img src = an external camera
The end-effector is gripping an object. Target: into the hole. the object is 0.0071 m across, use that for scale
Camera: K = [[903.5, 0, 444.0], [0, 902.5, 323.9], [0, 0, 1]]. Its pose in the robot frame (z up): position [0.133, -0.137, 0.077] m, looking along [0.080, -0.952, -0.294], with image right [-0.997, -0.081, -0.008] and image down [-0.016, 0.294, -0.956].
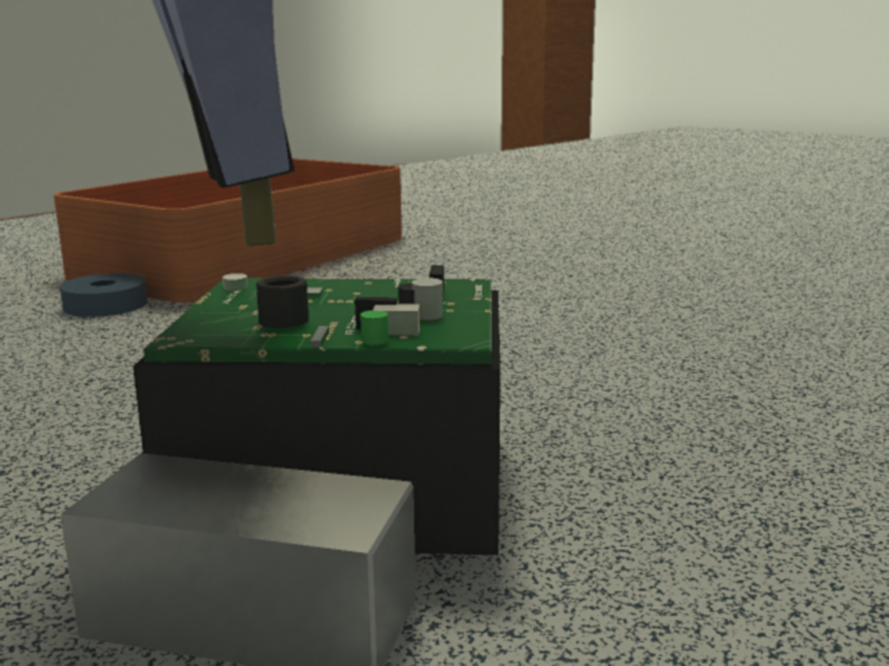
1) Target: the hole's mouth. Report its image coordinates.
(281, 281)
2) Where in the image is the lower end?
(261, 244)
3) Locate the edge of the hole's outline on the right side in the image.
(297, 280)
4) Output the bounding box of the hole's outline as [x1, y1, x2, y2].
[265, 277, 297, 285]
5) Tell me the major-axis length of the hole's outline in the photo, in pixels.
31 px
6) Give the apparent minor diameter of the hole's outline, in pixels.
7 px
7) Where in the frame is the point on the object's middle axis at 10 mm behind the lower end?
(256, 201)
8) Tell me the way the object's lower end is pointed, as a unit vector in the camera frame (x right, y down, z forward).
[0.07, 0.99, 0.14]
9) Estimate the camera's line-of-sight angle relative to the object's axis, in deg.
88°
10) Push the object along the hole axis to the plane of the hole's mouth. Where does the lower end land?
(264, 285)
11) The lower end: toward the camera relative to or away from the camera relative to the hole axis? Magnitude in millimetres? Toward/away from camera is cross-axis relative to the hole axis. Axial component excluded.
toward, 3.4 mm
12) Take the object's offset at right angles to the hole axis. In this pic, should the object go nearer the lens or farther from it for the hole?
Farther
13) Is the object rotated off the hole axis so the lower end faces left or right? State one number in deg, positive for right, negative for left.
2
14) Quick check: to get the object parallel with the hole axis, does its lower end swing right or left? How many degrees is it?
left, 2°
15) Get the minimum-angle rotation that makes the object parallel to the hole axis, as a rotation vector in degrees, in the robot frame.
[-9, -4, 0]
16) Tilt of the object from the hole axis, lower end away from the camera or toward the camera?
toward
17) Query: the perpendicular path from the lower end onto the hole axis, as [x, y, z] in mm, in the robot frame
[-3.1, -4.4, 0.0]
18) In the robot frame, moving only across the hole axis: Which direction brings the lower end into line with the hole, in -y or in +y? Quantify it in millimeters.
-y, 4.4 mm
